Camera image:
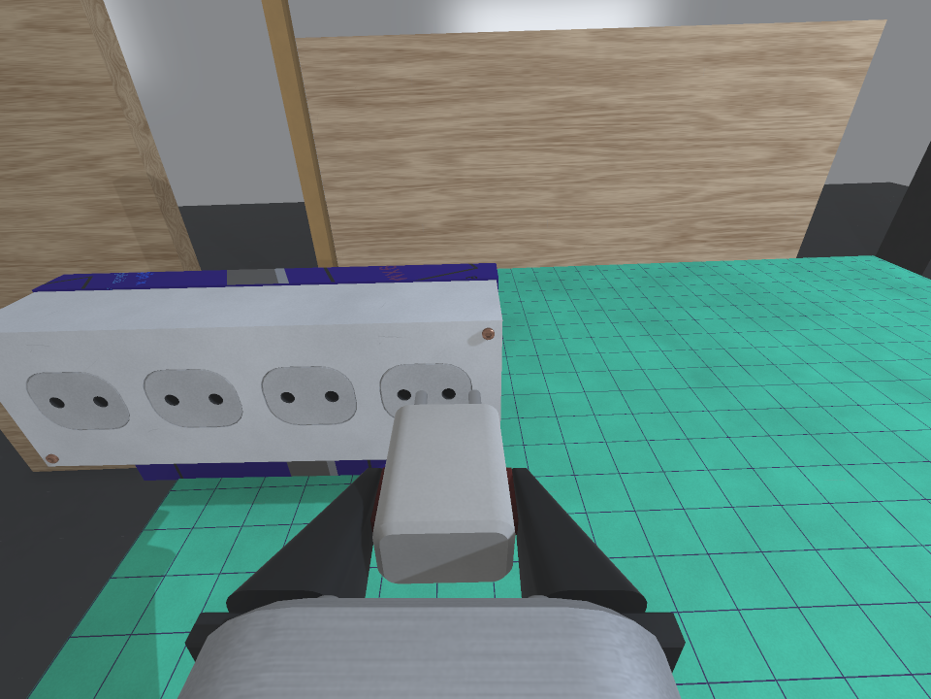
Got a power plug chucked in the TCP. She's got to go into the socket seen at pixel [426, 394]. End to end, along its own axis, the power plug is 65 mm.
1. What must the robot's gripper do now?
Move the power plug 8.4 mm left and 18.7 mm to the far side. Then guide it straight in.
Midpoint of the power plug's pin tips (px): (448, 394)
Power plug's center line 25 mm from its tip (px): (447, 441)
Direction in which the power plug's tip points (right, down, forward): [-0.02, -0.50, 0.87]
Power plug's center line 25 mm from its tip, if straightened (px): (445, 443)
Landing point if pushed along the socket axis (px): (449, 359)
